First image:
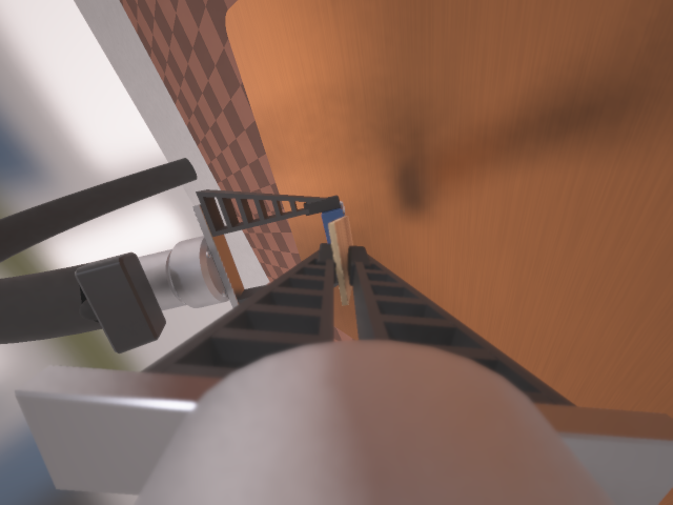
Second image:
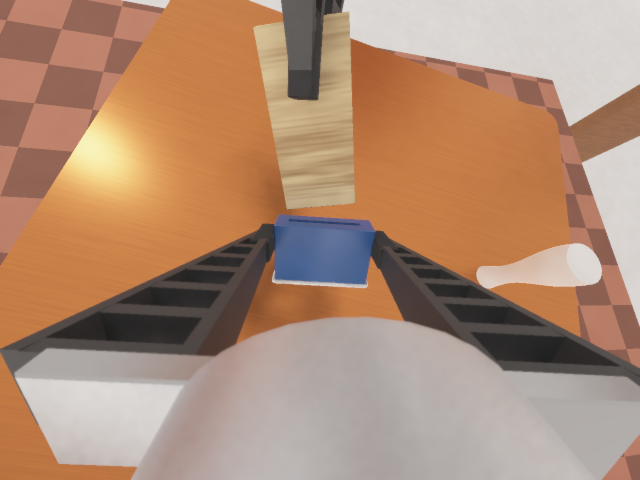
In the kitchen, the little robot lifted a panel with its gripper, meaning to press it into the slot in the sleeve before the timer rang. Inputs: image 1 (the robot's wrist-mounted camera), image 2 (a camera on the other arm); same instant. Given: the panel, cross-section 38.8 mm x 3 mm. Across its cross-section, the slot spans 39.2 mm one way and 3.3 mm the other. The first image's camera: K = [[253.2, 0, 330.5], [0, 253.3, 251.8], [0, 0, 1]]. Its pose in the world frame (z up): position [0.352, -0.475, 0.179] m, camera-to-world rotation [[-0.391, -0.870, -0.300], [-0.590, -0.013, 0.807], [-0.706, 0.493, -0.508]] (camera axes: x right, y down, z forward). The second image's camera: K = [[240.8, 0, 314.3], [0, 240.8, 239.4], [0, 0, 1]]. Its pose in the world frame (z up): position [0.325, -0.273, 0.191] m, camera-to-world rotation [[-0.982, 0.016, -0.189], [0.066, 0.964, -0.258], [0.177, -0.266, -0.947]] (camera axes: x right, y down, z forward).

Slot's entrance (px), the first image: (338, 244)
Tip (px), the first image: (350, 241)
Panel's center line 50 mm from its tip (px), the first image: (344, 253)
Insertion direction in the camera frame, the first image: [0.02, -0.33, 0.94]
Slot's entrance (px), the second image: (324, 222)
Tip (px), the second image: (320, 205)
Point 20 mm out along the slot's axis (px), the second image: (327, 185)
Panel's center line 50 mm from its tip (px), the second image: (310, 106)
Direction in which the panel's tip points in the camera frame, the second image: [0.11, 0.86, 0.50]
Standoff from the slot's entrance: 6.4 mm
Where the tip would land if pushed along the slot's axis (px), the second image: (319, 216)
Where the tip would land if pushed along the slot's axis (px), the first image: (350, 238)
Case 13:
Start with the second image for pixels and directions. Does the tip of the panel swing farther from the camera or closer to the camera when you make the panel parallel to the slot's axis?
Closer
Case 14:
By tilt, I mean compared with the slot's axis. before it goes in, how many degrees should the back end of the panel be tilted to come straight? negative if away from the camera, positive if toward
-6°
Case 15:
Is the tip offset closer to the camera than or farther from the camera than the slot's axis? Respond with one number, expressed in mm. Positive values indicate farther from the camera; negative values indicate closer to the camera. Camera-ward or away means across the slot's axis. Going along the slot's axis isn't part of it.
+9.5
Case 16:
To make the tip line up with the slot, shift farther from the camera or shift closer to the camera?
Closer
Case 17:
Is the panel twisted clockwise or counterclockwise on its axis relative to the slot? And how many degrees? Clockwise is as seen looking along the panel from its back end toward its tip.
Clockwise, 2 degrees
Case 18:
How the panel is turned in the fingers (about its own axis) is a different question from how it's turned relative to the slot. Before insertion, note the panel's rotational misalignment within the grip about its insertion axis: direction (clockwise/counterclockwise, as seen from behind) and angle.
Counterclockwise, 15°
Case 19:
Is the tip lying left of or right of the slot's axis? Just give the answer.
Left
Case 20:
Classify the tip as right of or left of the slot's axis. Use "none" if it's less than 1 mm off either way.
Left
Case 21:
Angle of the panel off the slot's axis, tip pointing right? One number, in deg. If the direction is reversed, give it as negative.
+10
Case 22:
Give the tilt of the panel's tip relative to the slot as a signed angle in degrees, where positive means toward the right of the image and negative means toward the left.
+10°
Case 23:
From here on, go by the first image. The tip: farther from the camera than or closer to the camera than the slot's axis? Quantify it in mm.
Closer, 3.4 mm
